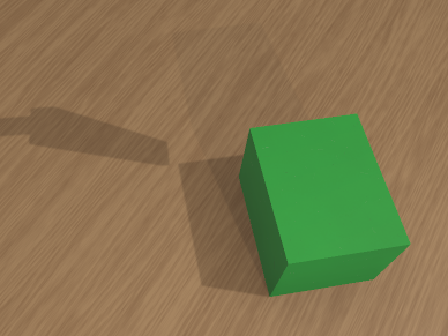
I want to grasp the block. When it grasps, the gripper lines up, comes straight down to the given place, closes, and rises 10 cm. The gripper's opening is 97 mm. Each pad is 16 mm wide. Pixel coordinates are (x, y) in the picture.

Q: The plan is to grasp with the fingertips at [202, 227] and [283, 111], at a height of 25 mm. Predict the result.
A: A finger catches its edge, and pushes it aside.
